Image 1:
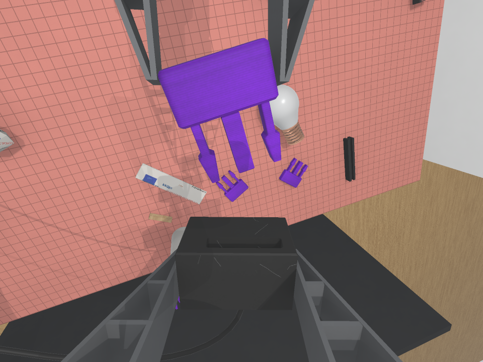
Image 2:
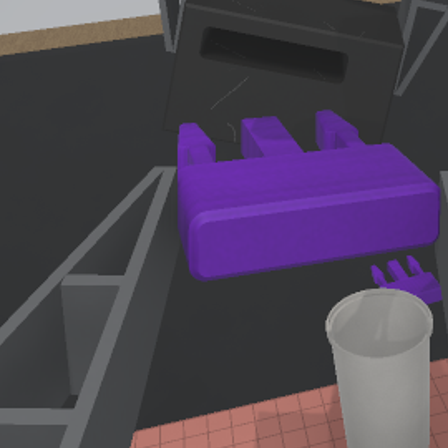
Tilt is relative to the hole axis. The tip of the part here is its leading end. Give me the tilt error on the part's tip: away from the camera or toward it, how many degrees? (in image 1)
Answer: Away from the camera, 11°
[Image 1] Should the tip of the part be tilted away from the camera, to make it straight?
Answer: No
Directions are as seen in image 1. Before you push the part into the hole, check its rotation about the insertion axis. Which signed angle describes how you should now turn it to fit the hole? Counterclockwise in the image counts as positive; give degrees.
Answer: -10°
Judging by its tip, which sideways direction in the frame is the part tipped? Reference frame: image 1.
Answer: Right
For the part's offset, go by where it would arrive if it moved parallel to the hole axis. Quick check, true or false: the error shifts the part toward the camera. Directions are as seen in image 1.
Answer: False
